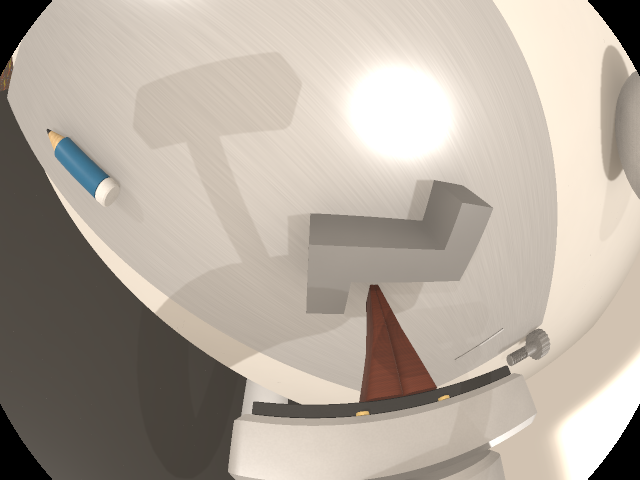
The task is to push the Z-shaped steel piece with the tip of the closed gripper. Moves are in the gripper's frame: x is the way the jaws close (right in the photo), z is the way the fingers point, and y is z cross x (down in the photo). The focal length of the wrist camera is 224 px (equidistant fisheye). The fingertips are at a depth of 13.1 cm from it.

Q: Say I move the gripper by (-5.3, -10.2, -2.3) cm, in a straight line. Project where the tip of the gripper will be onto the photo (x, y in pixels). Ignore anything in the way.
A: (244, 106)

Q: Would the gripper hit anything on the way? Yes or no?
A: Yes

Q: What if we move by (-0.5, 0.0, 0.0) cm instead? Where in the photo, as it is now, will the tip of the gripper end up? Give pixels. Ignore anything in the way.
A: (363, 293)

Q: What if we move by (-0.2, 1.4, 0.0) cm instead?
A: (365, 307)

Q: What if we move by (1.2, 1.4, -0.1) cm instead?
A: (385, 307)

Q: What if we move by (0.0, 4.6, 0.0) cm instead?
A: (361, 332)
